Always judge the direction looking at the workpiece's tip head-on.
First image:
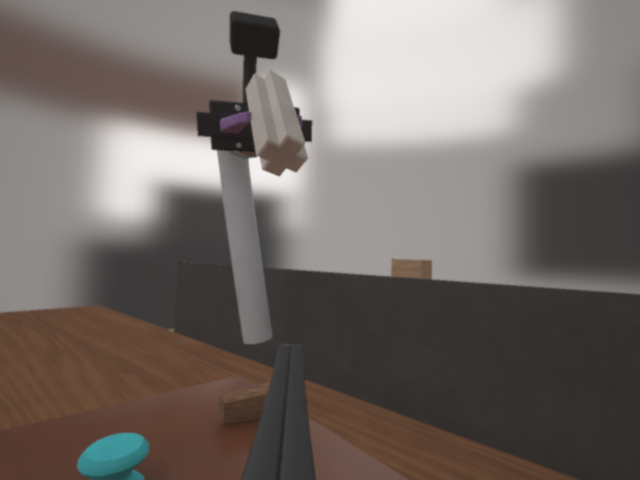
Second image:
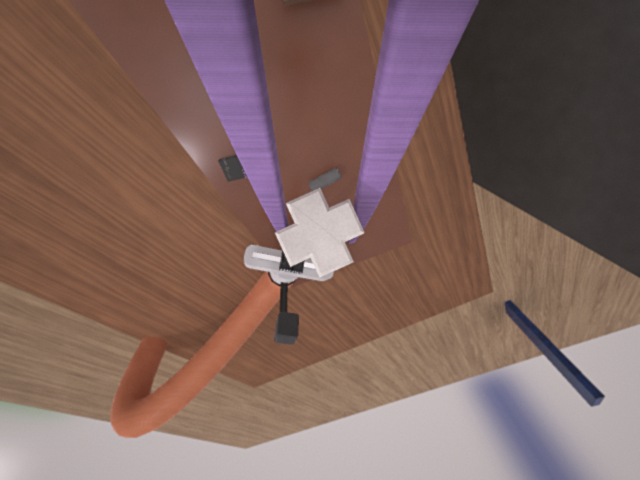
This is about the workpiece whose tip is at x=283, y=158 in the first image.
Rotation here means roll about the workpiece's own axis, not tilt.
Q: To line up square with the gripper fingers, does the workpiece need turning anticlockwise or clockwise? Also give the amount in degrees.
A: 25° anticlockwise
